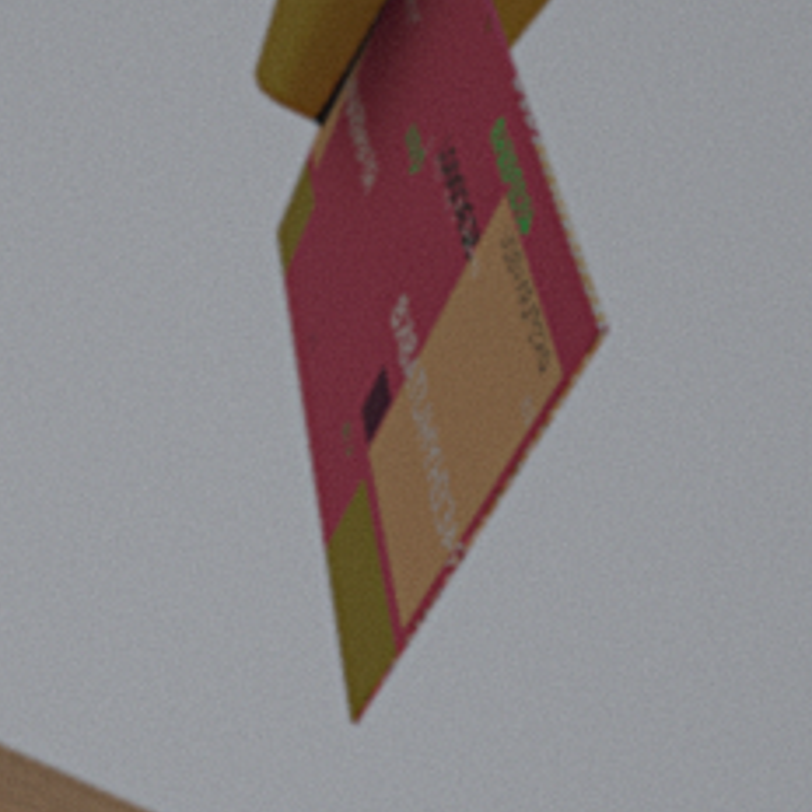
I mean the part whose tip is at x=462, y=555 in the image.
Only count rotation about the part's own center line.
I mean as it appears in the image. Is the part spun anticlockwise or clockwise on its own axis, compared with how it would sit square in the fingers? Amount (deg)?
anticlockwise, 13°
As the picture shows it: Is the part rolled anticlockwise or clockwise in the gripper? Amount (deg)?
anticlockwise, 13°
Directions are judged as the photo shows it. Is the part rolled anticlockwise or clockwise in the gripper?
anticlockwise
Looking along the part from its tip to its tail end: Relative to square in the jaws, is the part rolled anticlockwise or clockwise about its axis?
anticlockwise
